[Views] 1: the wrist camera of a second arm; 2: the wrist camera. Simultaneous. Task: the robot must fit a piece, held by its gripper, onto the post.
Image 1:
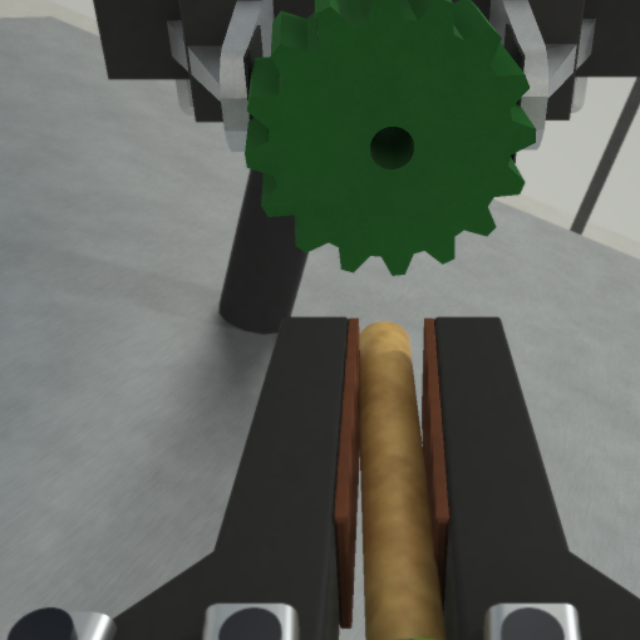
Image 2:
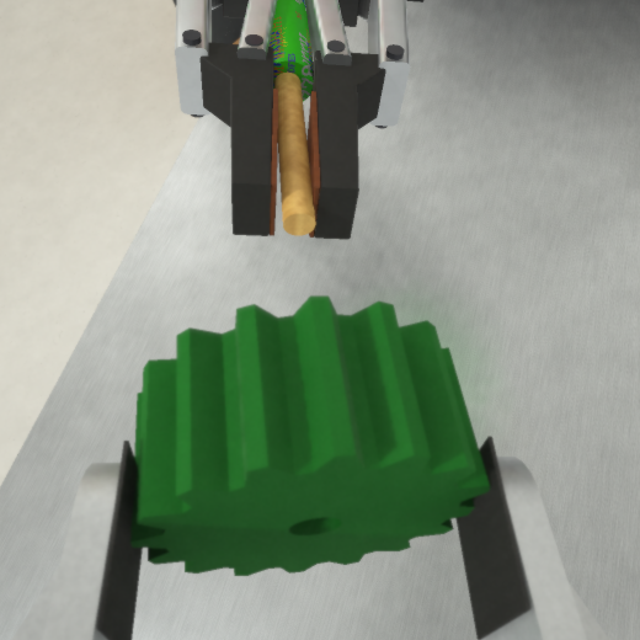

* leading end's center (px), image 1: (392, 148)
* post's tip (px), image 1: (383, 343)
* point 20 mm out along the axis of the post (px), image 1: (377, 267)
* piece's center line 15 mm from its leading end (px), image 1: (383, 117)
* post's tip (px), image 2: (299, 224)
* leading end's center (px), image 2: (298, 388)
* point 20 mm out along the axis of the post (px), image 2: (305, 301)
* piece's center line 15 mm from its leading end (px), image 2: (309, 481)
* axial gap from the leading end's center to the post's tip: 43.8 mm
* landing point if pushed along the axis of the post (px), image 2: (285, 193)
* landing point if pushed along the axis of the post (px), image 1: (410, 282)
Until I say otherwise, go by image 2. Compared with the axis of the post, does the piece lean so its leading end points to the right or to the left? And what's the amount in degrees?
3° left
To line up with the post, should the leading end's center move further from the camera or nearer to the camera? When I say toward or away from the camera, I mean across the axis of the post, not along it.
further
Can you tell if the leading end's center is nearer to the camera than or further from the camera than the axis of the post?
nearer
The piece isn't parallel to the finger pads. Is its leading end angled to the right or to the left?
left
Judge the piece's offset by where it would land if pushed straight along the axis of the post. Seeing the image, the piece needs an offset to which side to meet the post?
The right
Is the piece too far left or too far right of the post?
left
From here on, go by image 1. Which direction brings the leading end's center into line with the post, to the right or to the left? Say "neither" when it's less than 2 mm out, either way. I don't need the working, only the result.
left
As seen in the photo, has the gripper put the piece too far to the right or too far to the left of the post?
It has put it too far to the right.
